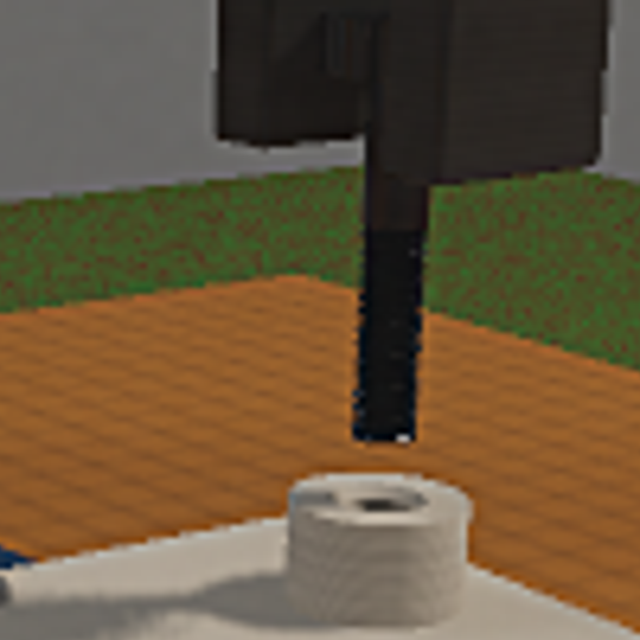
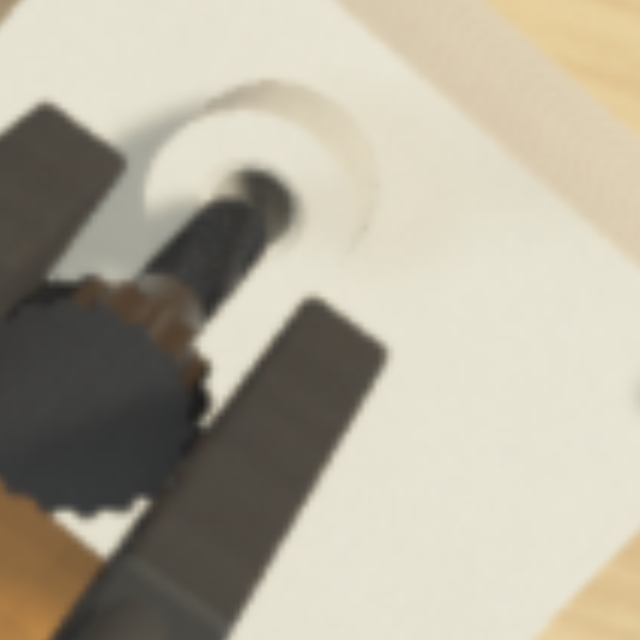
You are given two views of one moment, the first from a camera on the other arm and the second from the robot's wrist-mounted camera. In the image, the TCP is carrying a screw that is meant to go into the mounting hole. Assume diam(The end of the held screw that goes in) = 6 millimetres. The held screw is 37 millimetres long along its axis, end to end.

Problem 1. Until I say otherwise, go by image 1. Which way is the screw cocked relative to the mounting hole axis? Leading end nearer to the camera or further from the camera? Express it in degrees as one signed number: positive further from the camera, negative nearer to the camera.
0
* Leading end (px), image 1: (383,437)
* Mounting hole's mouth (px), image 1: (379,498)
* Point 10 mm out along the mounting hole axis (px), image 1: (385,388)
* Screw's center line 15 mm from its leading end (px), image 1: (392,269)
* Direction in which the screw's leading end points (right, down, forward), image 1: [-0.03, 0.97, 0.26]
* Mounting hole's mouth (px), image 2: (249,212)
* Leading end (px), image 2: (231,232)
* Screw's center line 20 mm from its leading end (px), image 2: (154,320)
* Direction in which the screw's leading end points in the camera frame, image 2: [0.00, -0.30, 0.95]
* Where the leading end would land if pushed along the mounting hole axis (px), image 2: (249,211)
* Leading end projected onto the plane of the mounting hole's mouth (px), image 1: (380,497)
